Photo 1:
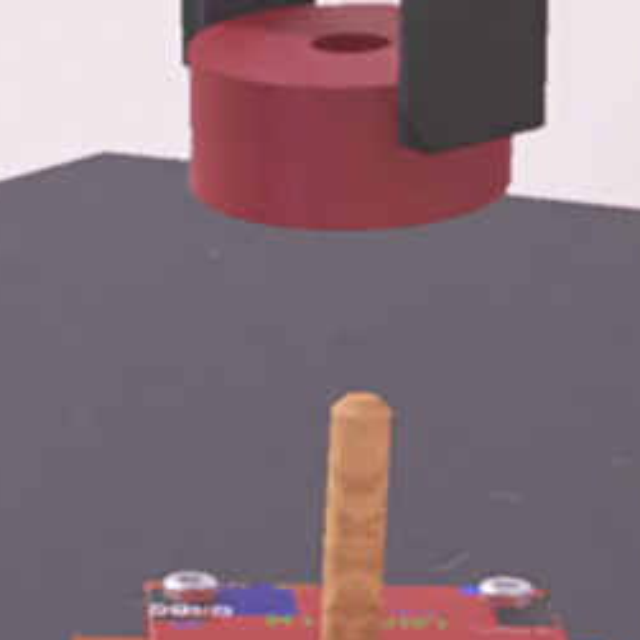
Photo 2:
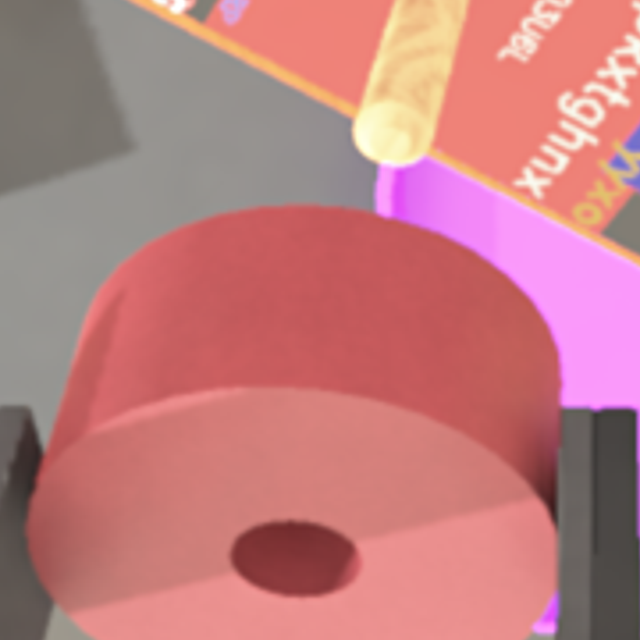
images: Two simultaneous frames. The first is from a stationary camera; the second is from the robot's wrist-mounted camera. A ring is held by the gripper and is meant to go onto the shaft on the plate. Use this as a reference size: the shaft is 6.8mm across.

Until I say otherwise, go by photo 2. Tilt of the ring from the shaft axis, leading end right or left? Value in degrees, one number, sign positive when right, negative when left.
-6
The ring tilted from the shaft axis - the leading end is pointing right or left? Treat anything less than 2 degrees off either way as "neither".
left
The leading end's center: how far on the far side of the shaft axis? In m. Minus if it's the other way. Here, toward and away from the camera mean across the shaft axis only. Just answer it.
+0.003
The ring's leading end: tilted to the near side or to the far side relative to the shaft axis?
near side
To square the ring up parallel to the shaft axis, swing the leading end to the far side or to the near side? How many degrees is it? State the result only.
5 degrees to the far side
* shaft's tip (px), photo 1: (361, 397)
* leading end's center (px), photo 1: (350, 182)
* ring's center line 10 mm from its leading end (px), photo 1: (350, 96)
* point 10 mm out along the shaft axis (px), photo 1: (366, 312)
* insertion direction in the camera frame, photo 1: [0.00, 0.95, 0.30]
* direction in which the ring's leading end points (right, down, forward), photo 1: [0.06, 0.91, 0.41]
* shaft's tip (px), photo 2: (390, 144)
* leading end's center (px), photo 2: (325, 372)
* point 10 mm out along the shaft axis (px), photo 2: (368, 217)
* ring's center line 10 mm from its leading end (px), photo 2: (308, 484)
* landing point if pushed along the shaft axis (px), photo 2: (385, 168)
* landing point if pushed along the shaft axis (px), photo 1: (340, 398)
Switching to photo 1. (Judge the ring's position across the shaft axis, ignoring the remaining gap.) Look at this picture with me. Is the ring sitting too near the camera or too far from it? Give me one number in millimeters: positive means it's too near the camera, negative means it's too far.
+1 mm
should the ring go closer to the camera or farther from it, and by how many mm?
farther from the camera, 1 mm
